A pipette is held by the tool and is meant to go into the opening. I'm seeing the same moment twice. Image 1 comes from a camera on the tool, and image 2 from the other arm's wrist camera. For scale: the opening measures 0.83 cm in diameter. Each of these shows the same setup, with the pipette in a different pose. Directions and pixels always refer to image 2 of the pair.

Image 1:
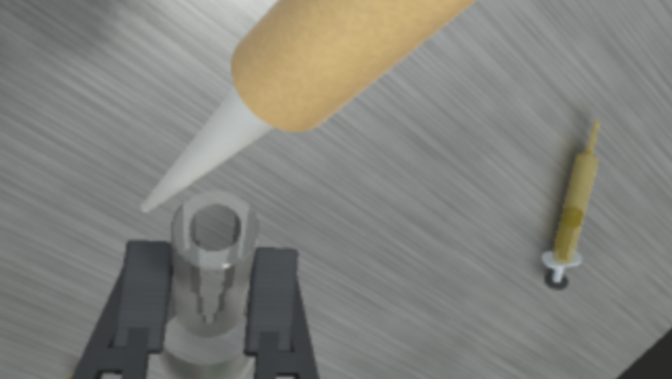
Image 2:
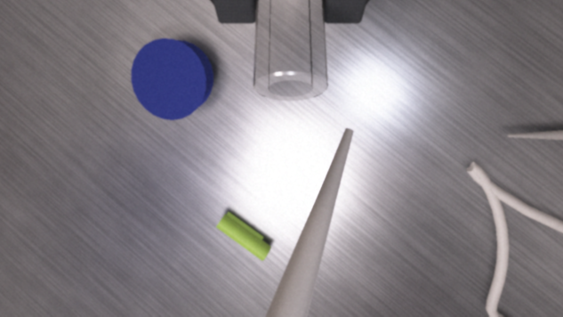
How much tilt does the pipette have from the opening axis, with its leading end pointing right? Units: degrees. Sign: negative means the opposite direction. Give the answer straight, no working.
22

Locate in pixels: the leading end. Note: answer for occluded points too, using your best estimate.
(349, 129)

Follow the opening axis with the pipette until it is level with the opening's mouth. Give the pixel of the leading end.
(346, 87)

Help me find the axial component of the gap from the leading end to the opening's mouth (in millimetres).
8 mm

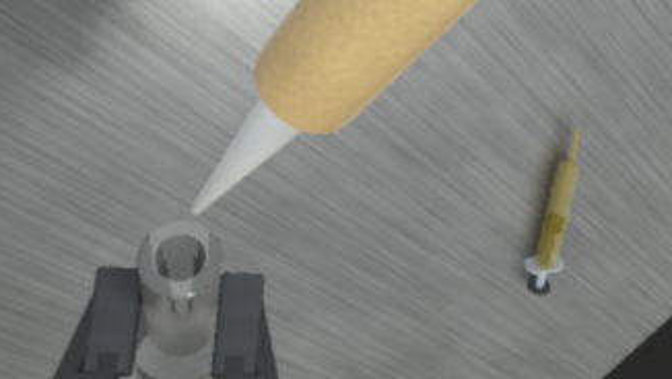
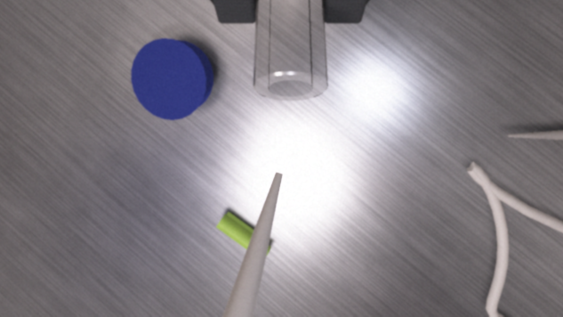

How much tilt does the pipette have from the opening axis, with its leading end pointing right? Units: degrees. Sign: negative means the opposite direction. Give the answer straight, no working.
16

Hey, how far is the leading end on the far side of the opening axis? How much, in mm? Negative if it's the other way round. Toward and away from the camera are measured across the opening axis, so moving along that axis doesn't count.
3

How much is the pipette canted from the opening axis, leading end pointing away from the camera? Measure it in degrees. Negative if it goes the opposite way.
0

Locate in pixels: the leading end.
(279, 172)

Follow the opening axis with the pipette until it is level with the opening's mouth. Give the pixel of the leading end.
(279, 94)

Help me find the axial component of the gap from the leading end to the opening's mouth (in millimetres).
15 mm

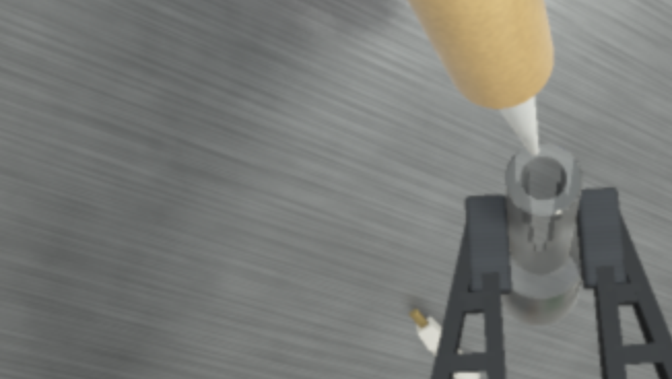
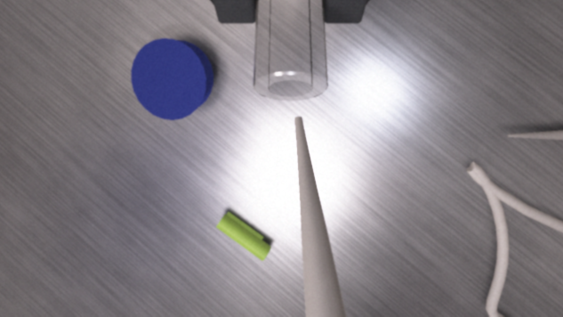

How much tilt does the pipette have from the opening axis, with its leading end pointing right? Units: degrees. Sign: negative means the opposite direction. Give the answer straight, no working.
-7

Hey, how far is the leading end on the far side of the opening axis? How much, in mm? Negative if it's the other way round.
3

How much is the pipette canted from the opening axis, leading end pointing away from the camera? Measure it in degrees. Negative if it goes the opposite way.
6

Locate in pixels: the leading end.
(298, 117)

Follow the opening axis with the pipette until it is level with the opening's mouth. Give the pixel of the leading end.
(297, 95)

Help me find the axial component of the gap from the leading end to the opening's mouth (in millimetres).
5 mm

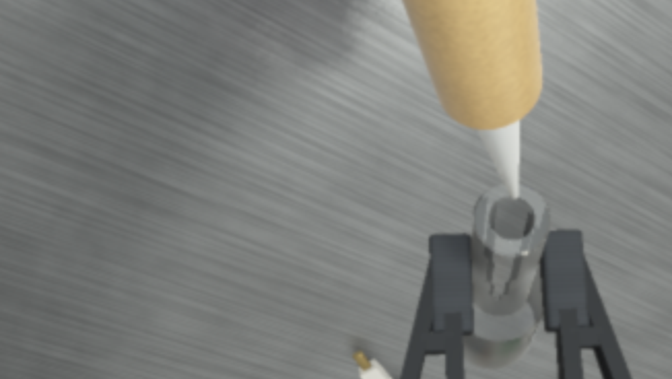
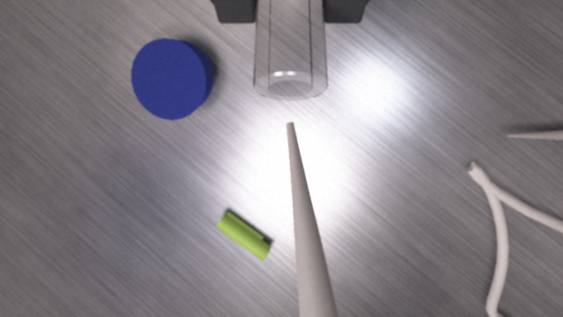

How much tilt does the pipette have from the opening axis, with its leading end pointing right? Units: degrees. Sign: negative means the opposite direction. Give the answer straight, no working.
-8

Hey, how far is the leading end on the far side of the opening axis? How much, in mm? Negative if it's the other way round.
2

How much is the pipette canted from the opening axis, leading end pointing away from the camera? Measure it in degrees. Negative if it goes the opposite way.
3

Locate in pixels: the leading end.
(289, 123)

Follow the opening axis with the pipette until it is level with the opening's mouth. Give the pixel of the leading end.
(289, 92)

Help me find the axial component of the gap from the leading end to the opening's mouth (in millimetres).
6 mm
